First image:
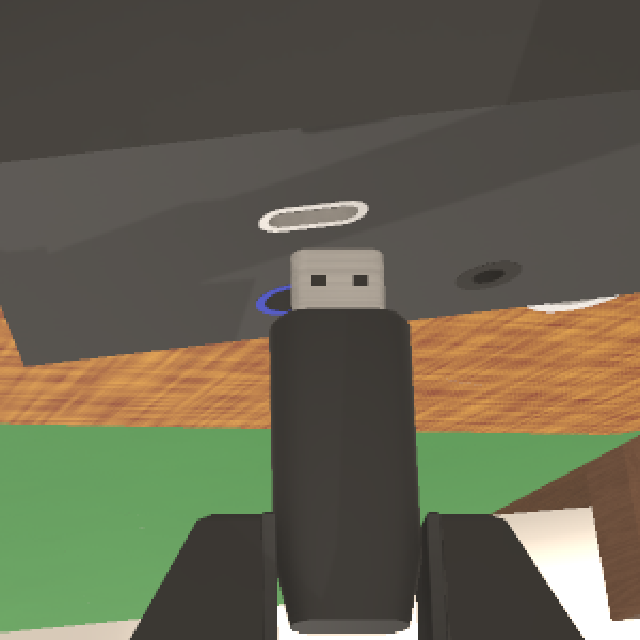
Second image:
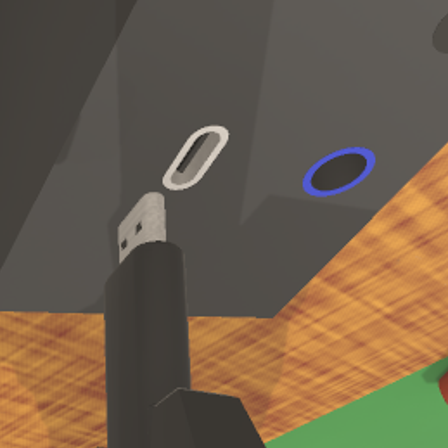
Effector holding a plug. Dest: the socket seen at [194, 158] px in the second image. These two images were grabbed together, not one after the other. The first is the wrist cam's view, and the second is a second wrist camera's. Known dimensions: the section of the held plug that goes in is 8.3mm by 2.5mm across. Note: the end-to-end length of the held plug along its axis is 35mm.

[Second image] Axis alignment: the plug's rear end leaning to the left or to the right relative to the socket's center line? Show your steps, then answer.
Tip at (140, 211)
20 mm back along its center line: (146, 379)
If it were straight, that would be at (183, 370)
The difference has a component of 37.7 px to the left
At about 9.69 px/mm, that's 37.7 / 9.69 = 3.9 mm
Its rear end leans asin(3.9 / 20) = 11° that way, so its tip points to the right
So: left
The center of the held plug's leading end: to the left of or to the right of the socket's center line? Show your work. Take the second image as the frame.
Tip at (140, 211), socket at (194, 158)
Gap along the axis ≈ 8.2 mm
Pushed straight in, it lands at (124, 152)
Its miss has a component of 65.8 px to the left
Scale that way ≈ 8.93 px/mm
Offset = 65.8 / 8.93 = 7.4 mm
So: left
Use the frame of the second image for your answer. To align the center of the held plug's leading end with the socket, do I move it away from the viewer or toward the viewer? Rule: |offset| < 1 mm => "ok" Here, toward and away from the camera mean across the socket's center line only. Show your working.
The second image: tip at (140, 211), socket at (194, 158)
The first image: tip at (336, 255), socket at (313, 216)
Let g be the gap along the axis, d the offset away from the second image's camera, and s the offset to the right in the second image
s ≈ -7.4 mm
In the second image it looks 3.2 mm out along the axis: 0.81 g + 0.59 d + 0.02 s = 3.2
In the first image it looks 1.6 mm across the axis (right is positive): -0.89 d + 0.45 s = 1.6
Solving: g = 8.2 mm, d = -5.5 mm
So: away
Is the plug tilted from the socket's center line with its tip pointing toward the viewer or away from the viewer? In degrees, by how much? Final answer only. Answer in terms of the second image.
toward, 1 degree
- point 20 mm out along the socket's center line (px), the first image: (342, 412)
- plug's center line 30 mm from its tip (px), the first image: (348, 572)
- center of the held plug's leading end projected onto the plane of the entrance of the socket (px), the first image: (324, 169)
